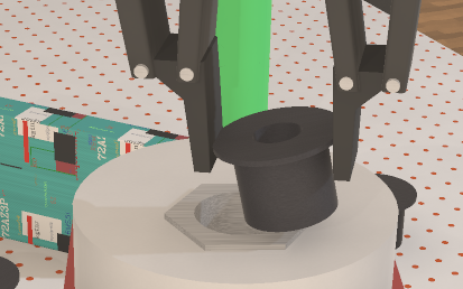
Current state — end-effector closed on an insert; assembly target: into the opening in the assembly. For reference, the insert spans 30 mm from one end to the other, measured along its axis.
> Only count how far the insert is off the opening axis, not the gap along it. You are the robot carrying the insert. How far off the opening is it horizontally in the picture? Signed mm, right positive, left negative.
+17 mm
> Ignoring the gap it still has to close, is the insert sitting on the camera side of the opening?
Yes
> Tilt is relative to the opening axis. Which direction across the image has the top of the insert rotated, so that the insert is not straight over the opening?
Left
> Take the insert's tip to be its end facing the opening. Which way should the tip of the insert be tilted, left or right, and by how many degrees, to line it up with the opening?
Left, 12 degrees
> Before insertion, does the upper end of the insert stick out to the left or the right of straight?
left
